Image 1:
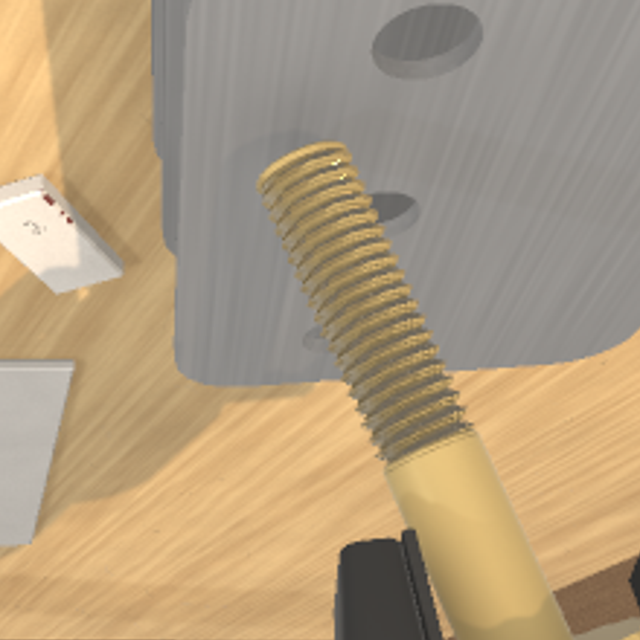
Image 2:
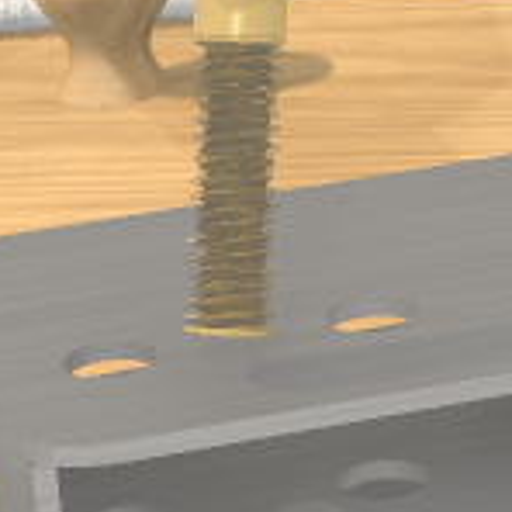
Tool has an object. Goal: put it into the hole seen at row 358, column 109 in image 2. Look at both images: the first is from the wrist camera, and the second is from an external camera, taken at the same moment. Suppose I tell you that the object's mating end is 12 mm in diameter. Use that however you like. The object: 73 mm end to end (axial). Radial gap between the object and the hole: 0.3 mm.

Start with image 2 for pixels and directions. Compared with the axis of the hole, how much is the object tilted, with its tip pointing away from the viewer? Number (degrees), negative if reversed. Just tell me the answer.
-19
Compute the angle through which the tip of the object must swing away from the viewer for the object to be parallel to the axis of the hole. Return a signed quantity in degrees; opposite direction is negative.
19
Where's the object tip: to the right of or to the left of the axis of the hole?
right
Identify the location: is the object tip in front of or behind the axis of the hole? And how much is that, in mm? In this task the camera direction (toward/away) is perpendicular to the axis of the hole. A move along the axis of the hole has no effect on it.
in front, 11.0 mm
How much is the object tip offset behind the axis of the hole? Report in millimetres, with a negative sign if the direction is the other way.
-11.0
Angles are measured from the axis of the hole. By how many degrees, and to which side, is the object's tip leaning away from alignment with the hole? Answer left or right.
8 degrees, left
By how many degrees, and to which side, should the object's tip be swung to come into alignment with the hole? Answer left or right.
8 degrees, right
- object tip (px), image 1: (300, 165)
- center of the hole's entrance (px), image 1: (427, 43)
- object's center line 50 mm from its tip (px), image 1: (478, 560)
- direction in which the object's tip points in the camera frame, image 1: [-0.39, -0.90, 0.18]
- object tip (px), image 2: (230, 334)
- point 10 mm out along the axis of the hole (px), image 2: (102, 287)
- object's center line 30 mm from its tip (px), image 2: (238, 96)
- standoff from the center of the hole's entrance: 6.1 mm
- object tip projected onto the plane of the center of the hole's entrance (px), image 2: (234, 379)
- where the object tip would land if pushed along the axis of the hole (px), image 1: (293, 123)
